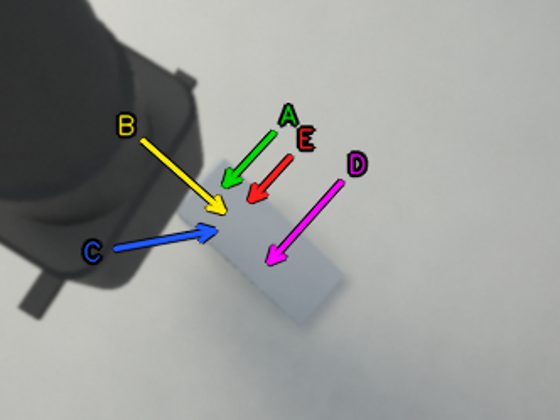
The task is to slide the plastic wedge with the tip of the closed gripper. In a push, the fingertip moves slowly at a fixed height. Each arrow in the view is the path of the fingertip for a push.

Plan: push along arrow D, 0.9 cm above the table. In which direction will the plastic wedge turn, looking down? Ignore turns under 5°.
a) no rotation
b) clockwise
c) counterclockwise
b
